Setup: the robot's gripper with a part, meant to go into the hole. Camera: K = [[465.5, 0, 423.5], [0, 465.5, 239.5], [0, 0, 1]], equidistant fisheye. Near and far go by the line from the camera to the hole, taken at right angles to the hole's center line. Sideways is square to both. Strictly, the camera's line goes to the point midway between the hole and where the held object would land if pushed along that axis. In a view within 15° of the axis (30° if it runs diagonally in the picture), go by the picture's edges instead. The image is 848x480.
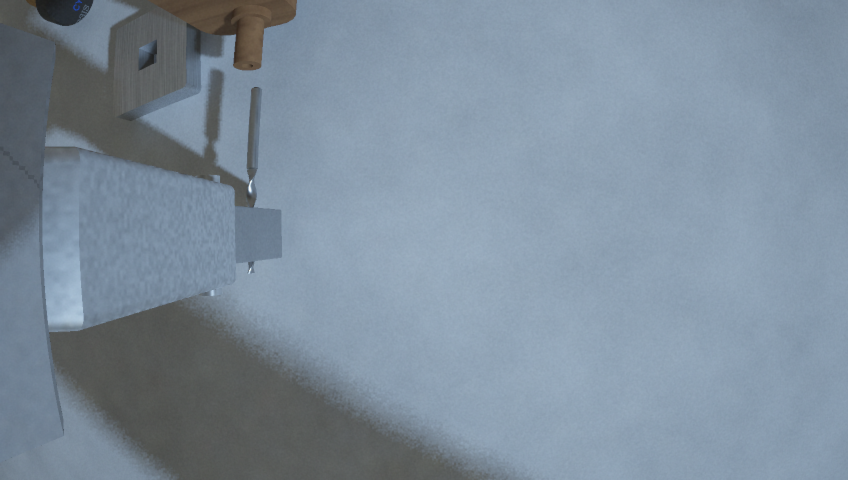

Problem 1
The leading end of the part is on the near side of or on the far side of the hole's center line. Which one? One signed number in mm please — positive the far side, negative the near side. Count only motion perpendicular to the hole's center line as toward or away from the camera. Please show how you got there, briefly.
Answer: Leading end at [256, 88], hole at [247, 65]
Gap along the axis ≈ 6.8 mm
Pushed straight in, it lands at [258, 67]
Its miss has a component of 1.1 px to the far side
Scale that way ≈ 1.13 px/mm
Offset = 1.1 / 1.13 = 1.0 mm
So: 1.0
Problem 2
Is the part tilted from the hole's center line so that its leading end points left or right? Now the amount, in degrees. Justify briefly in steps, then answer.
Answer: Leading end at [256, 88]
50 mm back along its center line: [250, 257]
If it were straight, that would be at [254, 257]
The difference has a component of 3.8 px left
At about 3.39 px/mm, that's 3.8 / 3.39 = 1.1 mm
Its rear end leans asin(1.1 / 50) = 1° that way, so its leading end points right
So: right, 1 deg
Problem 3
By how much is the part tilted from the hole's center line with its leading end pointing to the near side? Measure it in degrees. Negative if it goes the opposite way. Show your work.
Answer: If it were straight, the part would be seen about 72° from end-on
It's seen about 73° from end-on
Its rear end leans 73 - 72 = 1° to the far side, so its leading end points to the near side
So: 1
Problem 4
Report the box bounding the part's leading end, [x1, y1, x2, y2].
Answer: [251, 86, 262, 89]
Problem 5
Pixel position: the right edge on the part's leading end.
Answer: [262, 88]
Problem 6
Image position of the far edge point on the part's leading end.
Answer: [256, 89]
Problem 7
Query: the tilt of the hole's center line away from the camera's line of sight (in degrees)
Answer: 70 deg
